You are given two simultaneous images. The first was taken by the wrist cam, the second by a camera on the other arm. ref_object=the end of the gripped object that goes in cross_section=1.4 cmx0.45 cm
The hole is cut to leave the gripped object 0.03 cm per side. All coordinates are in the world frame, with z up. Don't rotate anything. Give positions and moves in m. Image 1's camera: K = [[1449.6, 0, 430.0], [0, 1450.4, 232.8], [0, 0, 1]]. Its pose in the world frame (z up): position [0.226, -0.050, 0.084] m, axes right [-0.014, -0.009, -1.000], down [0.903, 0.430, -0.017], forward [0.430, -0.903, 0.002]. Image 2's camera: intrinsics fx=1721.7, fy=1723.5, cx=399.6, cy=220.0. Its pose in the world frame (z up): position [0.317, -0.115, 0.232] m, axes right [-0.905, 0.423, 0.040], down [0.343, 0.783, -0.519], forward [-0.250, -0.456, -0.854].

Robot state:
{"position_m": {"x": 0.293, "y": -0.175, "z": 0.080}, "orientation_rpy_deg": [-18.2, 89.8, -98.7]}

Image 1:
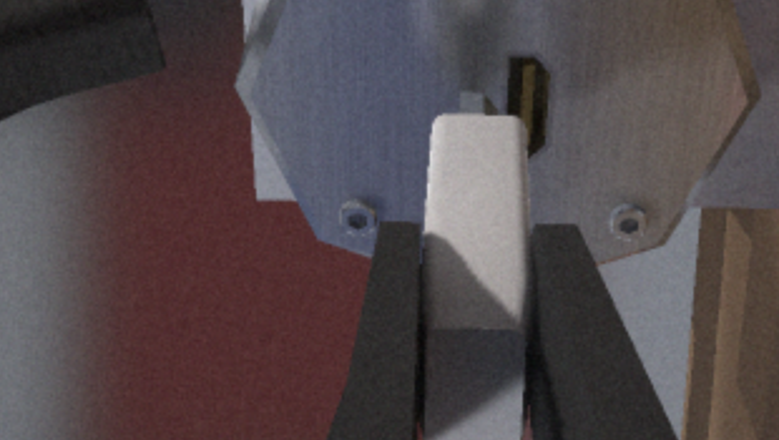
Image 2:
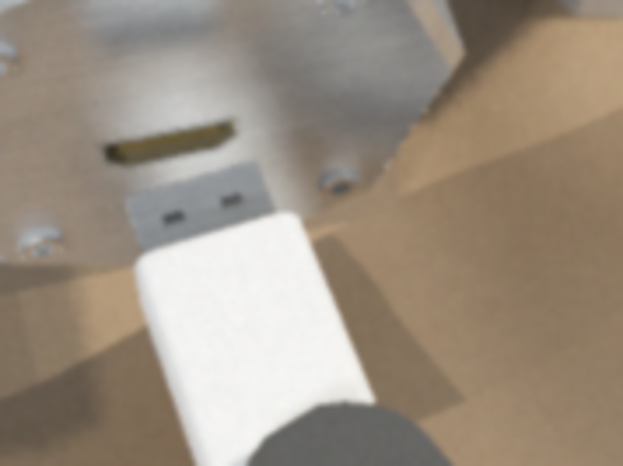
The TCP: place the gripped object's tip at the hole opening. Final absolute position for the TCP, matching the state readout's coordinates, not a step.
{"x": 0.292, "y": -0.185, "z": 0.074}
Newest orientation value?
[-18.2, 89.8, -98.7]
